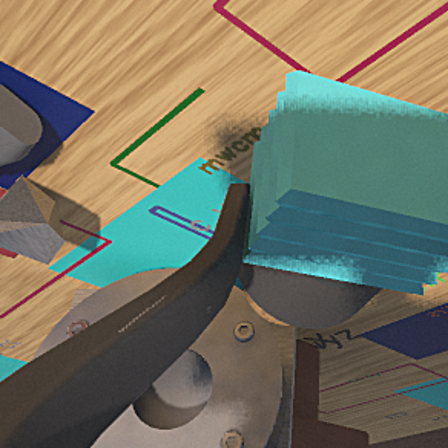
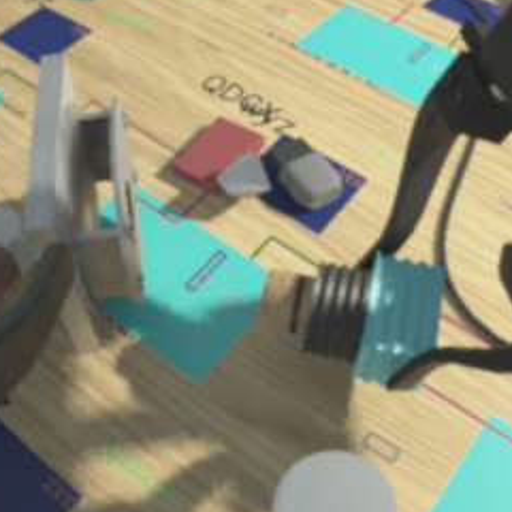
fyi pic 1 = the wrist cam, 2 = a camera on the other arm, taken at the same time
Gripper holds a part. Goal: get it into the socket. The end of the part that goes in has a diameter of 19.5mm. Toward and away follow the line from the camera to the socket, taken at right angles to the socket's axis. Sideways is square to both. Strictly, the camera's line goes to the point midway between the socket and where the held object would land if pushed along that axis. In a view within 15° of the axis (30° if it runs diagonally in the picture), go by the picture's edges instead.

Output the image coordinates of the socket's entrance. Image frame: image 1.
[172, 386]
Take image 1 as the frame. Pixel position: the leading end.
[283, 286]
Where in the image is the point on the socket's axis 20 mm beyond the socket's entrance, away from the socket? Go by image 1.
[154, 361]
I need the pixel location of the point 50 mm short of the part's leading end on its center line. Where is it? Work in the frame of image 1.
[374, 168]
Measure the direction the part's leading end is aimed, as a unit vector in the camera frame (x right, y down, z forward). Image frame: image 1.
[-0.38, 0.55, 0.74]
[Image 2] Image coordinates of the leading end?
[264, 297]
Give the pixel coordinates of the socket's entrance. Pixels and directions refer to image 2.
[130, 211]
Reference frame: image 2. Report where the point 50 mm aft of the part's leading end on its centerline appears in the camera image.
[416, 326]
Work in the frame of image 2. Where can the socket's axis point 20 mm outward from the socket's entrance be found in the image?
[188, 205]
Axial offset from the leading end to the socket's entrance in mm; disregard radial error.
41.2 mm
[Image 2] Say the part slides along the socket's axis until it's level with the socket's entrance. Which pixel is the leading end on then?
[138, 311]
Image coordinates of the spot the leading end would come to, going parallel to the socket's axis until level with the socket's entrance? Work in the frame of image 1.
[294, 351]
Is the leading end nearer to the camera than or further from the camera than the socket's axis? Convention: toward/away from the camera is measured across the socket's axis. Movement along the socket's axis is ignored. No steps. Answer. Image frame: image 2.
Nearer
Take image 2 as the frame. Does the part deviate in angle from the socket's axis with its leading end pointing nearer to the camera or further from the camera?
Further
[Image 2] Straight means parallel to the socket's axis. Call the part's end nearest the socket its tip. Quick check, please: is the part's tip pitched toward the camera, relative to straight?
No
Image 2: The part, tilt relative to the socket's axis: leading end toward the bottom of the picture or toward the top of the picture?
Up
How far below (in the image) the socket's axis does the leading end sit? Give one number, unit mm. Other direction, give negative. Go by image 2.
33.1
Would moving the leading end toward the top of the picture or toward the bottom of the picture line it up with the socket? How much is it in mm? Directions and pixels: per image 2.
Up, 33.1 mm
